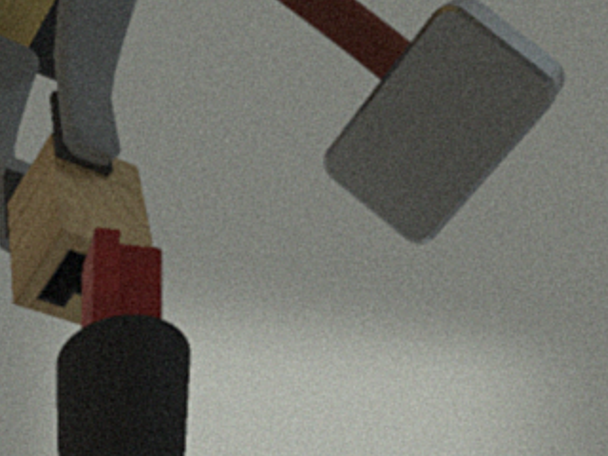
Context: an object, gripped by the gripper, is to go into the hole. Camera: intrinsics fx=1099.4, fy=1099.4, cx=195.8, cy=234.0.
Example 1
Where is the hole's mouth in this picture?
(84, 285)

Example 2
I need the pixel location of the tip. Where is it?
(124, 249)

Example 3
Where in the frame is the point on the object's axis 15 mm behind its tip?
(123, 349)

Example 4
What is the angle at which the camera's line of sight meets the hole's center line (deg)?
42.4

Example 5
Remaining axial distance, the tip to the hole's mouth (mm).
15.8 mm

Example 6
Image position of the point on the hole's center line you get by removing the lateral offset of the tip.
(93, 358)

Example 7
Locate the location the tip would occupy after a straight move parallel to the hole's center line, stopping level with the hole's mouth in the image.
(112, 178)

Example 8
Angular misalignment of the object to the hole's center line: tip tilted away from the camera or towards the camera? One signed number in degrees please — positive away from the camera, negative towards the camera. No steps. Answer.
-16.2

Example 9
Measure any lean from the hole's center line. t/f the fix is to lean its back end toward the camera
true

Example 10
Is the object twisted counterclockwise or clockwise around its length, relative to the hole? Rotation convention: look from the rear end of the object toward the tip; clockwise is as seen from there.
counterclockwise

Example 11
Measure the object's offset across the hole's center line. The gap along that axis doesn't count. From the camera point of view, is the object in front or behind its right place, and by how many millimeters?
In front, 19.8 mm

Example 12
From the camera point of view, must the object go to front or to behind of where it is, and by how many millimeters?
To behind, 19.8 mm

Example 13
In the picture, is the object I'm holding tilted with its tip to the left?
No
